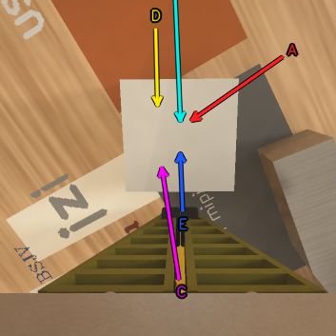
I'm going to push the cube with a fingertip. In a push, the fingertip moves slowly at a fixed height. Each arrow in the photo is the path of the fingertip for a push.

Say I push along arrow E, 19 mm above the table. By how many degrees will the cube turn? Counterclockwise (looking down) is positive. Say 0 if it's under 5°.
0
